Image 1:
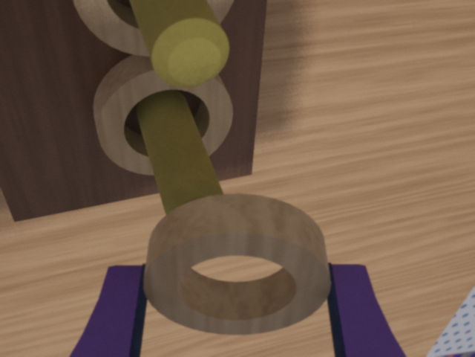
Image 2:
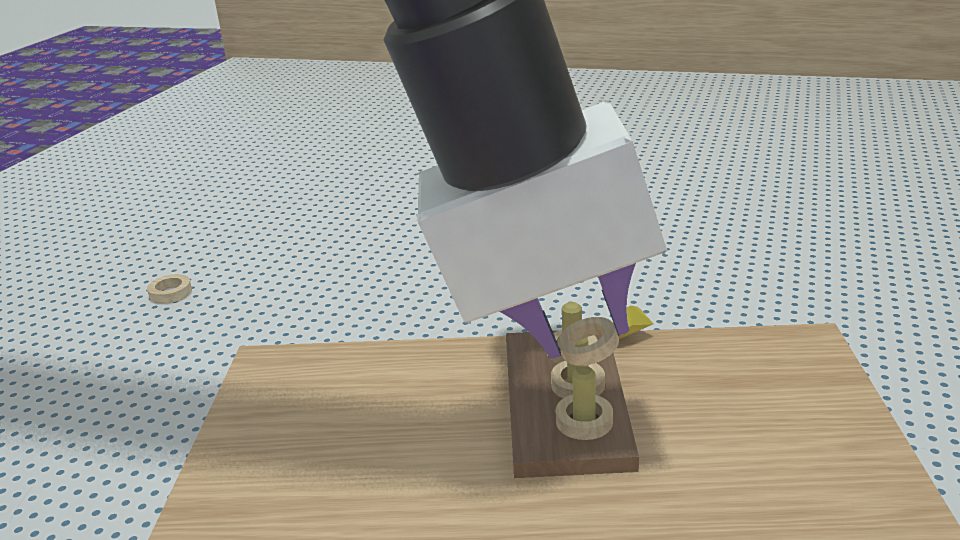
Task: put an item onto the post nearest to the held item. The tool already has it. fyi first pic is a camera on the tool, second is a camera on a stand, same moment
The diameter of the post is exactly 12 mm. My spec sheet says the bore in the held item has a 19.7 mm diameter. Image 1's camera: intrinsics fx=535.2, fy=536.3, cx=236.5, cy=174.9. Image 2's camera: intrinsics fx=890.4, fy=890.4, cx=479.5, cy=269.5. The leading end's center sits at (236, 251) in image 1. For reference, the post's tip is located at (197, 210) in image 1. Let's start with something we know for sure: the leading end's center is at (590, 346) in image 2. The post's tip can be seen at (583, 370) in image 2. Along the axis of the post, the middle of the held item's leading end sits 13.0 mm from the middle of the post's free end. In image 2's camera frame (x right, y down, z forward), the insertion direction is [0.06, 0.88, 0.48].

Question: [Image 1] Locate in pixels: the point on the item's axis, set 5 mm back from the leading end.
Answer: (237, 275)
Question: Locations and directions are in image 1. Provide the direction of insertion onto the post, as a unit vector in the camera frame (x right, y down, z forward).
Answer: [-0.30, -0.69, 0.66]
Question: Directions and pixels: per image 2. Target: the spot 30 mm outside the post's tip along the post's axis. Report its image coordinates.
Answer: (583, 322)
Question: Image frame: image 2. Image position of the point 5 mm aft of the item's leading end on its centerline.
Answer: (587, 339)
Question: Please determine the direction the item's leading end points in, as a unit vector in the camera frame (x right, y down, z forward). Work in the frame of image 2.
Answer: [0.36, 0.82, 0.45]
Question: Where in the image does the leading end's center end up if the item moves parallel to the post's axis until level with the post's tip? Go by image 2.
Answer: (590, 367)
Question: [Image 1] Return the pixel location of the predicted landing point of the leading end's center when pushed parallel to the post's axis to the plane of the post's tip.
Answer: (216, 197)
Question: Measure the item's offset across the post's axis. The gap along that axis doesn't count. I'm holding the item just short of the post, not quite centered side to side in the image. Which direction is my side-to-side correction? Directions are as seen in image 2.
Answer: Leftward.
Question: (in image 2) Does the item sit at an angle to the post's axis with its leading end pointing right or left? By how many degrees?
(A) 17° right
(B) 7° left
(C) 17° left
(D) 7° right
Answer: A
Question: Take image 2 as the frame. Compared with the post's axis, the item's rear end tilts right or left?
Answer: Left
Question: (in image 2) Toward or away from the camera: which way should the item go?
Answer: Toward the camera
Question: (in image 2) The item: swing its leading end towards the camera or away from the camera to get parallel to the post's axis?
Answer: Towards
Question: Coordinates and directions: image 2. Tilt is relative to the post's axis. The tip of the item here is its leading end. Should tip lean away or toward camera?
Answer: toward
